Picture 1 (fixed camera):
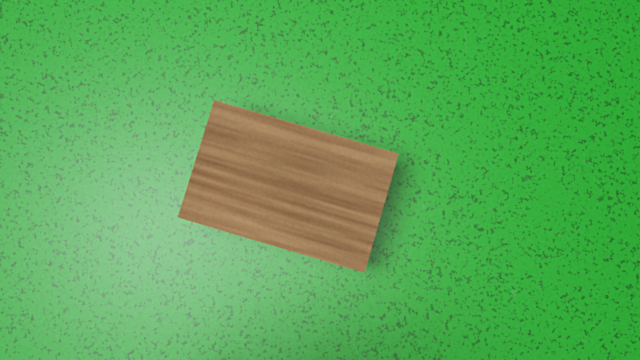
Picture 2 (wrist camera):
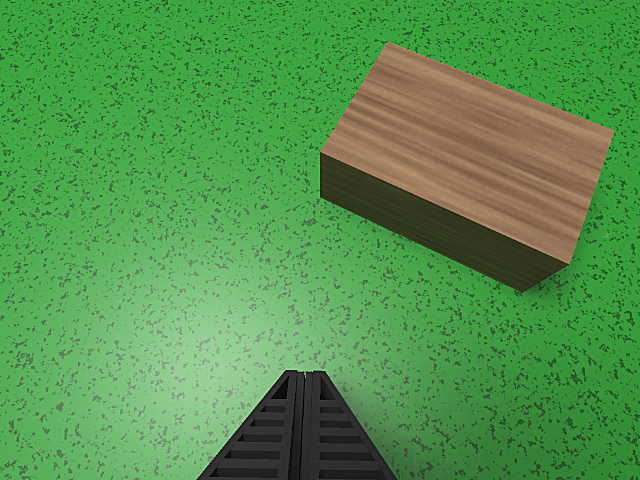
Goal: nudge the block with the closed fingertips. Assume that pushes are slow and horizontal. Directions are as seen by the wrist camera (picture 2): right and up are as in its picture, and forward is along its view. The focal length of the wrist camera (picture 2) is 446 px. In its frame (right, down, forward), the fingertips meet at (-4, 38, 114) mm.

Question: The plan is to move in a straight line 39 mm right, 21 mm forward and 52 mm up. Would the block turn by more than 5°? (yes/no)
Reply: no

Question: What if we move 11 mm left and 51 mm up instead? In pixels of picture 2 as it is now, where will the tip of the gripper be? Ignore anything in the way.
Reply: (262, 190)

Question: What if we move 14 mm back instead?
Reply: (303, 409)
